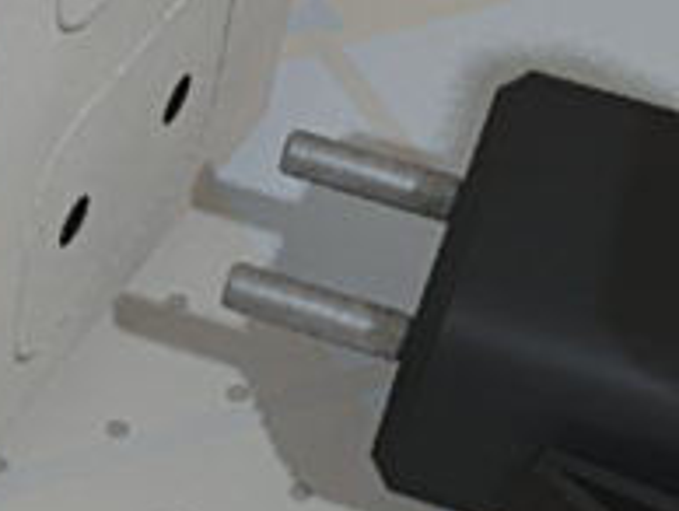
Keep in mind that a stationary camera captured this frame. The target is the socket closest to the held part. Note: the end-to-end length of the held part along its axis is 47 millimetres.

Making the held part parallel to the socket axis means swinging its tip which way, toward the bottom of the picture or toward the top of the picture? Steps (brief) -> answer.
Tip at [256, 214]
30 mm back along its center line: [594, 318]
If it were straight, that would be at [573, 361]
The difference has a component of 48.5 px toward the top of the picture
At about 11.73 px/mm, that's 48.5 / 11.73 = 4.1 mm
Its tail end leans asin(4.1 / 30) = 8° that way, so its tip points toward the bottom of the picture
=> Up
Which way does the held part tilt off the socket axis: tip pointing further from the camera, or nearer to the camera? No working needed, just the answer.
Nearer
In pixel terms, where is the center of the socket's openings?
[126, 159]
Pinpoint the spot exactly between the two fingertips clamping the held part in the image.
[638, 319]
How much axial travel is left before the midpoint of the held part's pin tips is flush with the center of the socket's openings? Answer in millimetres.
13.1 mm
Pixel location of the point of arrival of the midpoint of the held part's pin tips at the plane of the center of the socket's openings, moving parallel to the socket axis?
[128, 155]
